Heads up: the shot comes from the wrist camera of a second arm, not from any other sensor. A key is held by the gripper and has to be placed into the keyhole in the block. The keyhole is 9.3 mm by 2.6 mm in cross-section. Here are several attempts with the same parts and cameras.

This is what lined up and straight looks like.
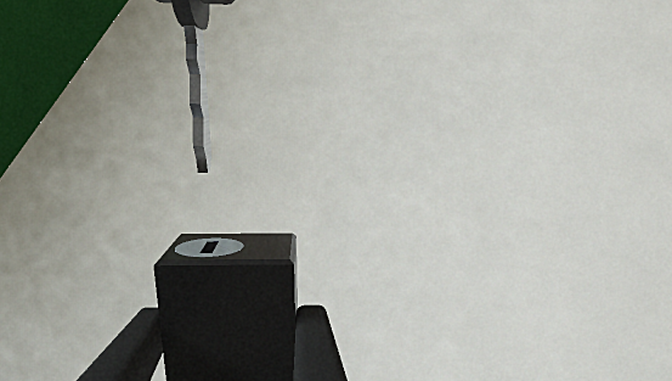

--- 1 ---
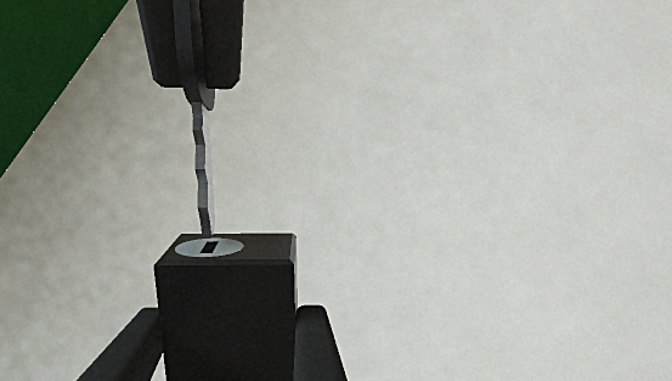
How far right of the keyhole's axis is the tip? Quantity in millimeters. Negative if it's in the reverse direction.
0
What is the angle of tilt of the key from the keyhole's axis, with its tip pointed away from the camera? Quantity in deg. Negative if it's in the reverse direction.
-15
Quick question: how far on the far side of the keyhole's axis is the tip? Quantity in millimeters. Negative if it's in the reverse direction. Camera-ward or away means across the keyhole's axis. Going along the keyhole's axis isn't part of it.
2
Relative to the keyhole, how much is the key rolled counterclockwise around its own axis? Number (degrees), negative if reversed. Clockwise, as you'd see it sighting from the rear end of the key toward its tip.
0
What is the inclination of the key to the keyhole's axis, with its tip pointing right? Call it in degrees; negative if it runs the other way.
-1
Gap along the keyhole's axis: 3 mm

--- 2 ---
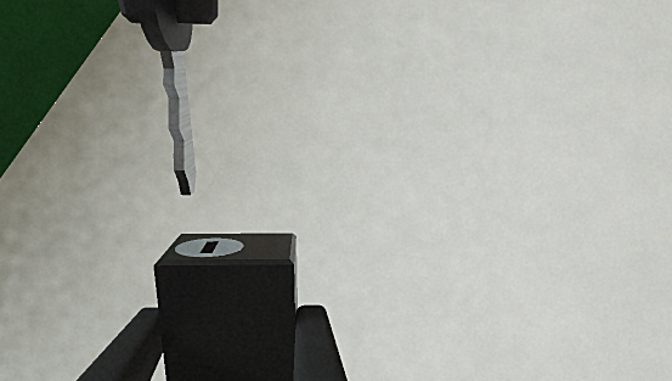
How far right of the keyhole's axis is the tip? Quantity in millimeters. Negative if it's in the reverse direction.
-4
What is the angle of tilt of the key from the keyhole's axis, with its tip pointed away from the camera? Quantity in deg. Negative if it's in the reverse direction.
3
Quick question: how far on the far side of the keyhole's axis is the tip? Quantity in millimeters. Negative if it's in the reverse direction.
-1
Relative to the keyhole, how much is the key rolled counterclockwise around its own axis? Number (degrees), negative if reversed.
-4
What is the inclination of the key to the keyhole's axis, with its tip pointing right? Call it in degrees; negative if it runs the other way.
1
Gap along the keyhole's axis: 12 mm

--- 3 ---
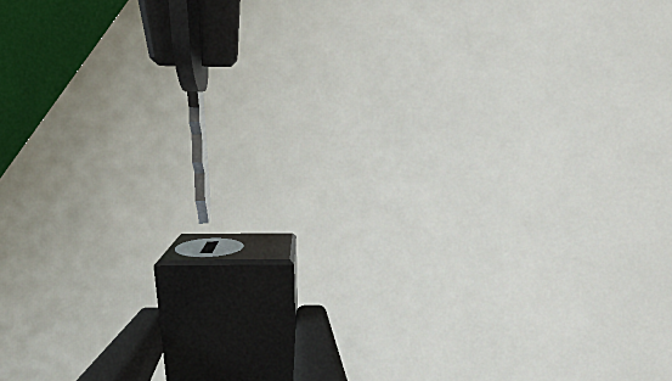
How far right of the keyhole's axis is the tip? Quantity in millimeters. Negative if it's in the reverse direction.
-1
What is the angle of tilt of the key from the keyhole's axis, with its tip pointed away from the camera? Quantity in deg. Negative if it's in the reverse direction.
0
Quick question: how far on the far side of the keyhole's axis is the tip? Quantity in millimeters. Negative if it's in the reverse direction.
4
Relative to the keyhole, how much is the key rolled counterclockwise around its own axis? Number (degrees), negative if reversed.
2
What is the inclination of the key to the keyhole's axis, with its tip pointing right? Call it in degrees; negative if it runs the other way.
0
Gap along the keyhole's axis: 5 mm

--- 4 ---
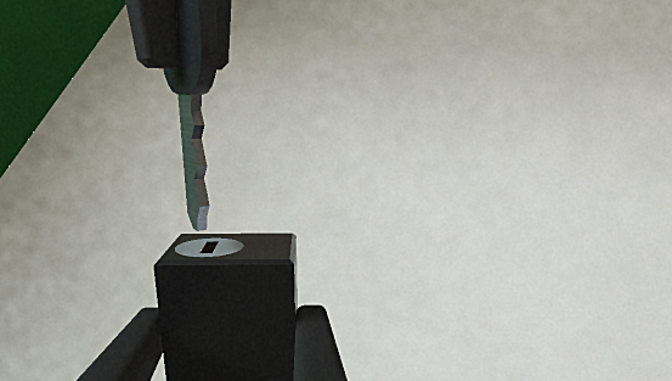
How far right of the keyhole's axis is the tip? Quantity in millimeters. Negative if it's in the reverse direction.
-2
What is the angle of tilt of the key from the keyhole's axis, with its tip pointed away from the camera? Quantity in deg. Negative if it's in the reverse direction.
-1
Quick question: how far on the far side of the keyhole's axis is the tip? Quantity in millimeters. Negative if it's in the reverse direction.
-1
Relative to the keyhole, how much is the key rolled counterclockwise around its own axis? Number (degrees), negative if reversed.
30
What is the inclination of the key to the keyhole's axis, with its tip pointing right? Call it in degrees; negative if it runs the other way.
0
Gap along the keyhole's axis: 4 mm

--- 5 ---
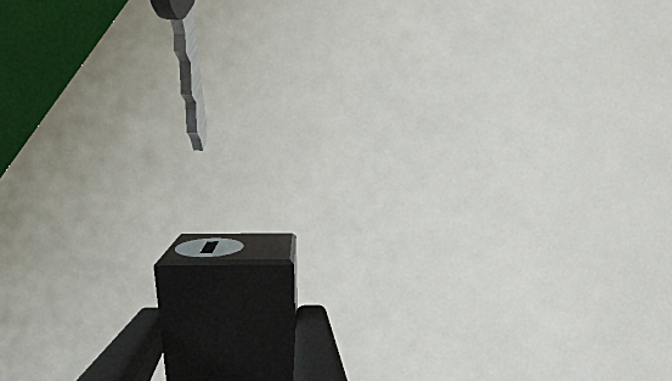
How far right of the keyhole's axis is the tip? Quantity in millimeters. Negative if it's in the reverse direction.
-1
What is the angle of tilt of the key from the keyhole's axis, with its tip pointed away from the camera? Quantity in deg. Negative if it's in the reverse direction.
25
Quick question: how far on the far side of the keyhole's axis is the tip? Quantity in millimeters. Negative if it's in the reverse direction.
4
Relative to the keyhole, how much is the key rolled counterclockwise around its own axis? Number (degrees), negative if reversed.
-3
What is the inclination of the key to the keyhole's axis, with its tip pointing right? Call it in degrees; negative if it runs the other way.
3
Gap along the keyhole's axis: 21 mm

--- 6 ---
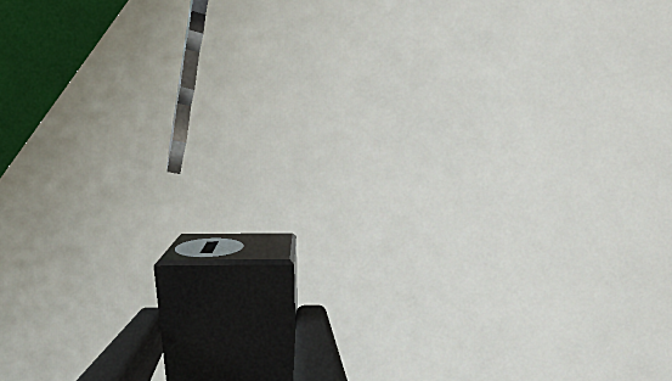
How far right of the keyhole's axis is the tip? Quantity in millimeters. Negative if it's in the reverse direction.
-5
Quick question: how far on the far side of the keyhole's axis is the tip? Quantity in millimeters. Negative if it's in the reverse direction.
-24
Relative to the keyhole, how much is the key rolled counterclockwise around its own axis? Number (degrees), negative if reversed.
14
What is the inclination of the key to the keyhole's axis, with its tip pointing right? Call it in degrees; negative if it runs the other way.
-13
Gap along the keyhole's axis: 20 mm

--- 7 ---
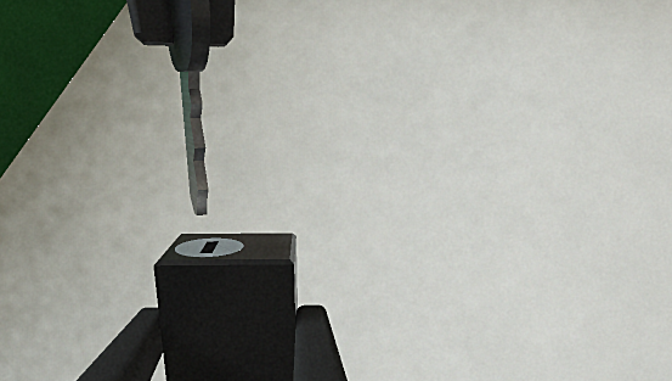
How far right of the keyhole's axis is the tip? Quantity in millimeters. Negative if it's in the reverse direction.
-1
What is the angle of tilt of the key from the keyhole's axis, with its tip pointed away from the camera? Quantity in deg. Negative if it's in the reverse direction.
0
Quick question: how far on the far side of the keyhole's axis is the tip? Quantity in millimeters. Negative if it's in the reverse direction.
-4
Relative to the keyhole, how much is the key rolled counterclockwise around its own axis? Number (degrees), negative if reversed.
23
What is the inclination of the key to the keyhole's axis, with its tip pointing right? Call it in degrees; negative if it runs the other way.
0
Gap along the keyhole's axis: 8 mm
